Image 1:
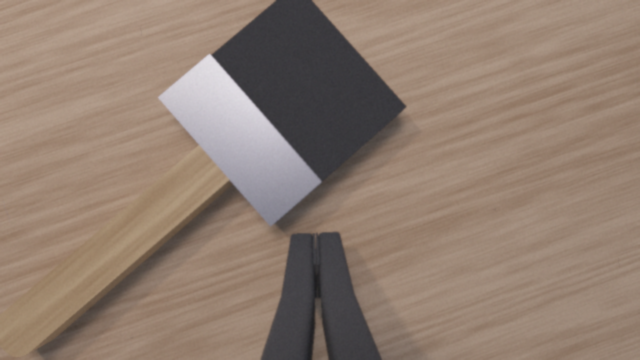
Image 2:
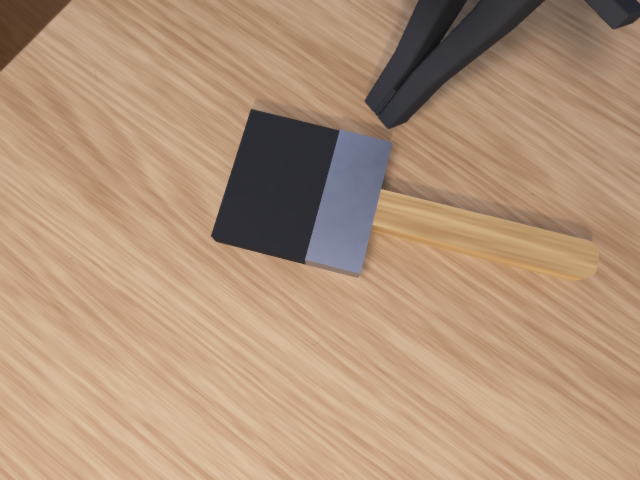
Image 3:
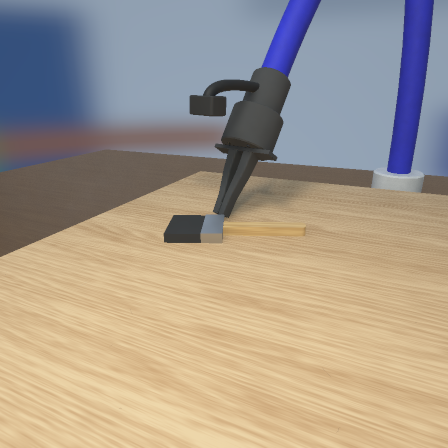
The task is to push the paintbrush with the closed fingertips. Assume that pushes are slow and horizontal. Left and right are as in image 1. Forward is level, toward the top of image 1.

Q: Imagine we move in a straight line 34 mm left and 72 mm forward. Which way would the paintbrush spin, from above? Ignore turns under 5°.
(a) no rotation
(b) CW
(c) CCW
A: c
